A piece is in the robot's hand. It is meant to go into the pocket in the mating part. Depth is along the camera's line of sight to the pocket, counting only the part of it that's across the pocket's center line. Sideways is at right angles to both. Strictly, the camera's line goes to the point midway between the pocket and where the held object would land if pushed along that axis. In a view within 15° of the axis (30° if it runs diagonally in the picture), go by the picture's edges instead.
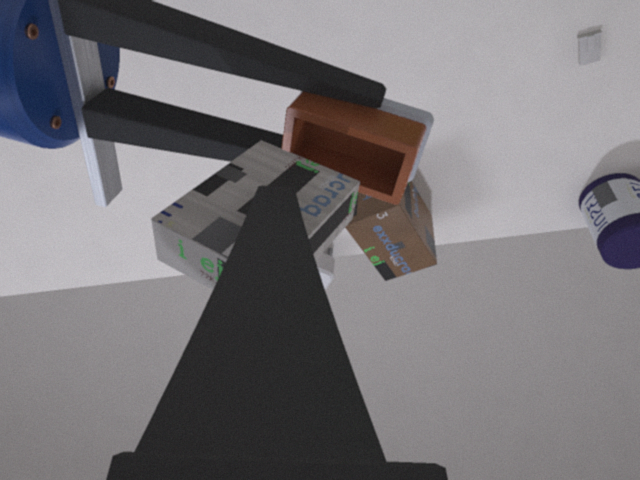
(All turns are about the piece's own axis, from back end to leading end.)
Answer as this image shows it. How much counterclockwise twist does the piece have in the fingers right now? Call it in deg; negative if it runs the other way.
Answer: 2.4
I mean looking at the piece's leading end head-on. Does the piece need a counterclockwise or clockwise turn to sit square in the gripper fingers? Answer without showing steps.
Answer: counterclockwise
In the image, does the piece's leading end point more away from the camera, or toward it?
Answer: away
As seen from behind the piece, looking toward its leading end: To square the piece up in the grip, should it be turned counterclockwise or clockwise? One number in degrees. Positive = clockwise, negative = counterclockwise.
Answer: 2.4
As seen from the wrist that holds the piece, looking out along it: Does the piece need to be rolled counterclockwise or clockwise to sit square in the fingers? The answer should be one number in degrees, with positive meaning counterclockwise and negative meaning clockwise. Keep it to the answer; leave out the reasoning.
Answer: -2.4
